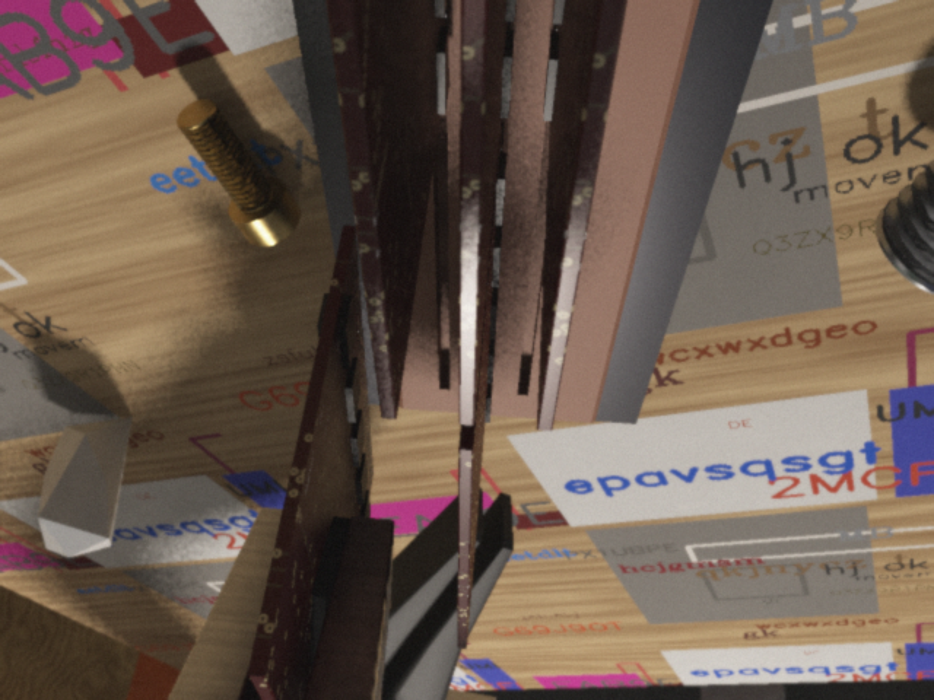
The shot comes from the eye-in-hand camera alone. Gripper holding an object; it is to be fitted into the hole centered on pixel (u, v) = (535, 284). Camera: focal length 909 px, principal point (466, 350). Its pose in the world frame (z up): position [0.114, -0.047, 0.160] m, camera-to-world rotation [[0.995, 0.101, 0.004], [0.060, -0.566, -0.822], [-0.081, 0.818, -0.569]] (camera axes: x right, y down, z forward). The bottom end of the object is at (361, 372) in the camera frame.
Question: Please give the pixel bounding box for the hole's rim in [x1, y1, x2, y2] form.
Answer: [517, 125, 561, 393]

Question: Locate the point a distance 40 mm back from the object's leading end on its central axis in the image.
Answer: (319, 613)

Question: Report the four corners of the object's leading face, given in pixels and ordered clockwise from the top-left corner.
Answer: (344, 231), (356, 232), (373, 468), (365, 467)

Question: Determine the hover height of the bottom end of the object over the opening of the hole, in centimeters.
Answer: 1.8 cm

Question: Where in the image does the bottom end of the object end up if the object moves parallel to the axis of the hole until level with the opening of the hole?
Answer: (376, 285)

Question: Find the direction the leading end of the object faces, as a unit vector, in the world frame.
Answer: [0.00, 0.00, -1.00]

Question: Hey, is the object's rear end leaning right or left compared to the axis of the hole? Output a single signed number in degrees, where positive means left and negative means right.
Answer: 0

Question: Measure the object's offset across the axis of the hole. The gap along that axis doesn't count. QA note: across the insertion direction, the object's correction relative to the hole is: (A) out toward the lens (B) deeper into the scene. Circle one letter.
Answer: A

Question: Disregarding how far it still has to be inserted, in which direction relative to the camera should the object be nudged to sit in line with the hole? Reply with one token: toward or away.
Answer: toward

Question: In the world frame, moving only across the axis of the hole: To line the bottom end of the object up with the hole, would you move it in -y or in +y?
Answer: +y

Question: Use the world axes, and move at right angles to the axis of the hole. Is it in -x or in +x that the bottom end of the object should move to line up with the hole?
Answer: +x

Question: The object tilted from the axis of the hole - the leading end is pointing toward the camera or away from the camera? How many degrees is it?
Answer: 0°

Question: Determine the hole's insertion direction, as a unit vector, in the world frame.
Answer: [0.00, 0.00, -1.00]

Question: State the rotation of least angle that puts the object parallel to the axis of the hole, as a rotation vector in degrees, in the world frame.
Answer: [0, 0, 0]

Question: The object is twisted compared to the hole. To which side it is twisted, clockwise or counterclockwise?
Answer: Clockwise

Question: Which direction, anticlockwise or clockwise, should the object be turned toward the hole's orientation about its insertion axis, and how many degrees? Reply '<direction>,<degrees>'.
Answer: anticlockwise,2
